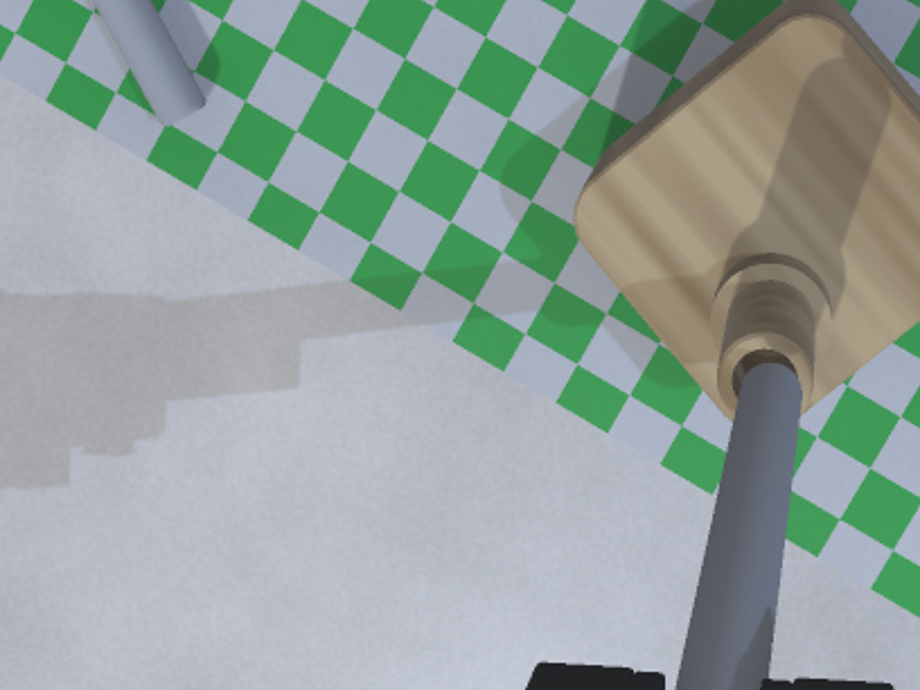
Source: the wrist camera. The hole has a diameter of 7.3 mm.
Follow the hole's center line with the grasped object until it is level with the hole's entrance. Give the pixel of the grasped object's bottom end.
(773, 375)
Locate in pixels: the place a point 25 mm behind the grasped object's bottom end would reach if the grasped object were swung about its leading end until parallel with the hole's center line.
(762, 494)
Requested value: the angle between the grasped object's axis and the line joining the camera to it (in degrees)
22.5
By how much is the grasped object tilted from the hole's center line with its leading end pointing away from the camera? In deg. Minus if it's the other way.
-1.1
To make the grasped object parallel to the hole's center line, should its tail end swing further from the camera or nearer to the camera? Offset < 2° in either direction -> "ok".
ok
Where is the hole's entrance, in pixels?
(765, 381)
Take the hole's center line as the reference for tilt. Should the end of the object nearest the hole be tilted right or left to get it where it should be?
left
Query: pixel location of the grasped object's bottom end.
(771, 390)
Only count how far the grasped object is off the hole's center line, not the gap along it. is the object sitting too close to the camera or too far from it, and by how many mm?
too close to the camera, 1 mm
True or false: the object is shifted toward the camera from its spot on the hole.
True
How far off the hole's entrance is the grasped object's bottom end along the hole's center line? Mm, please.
4 mm
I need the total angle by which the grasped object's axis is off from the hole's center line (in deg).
2.2
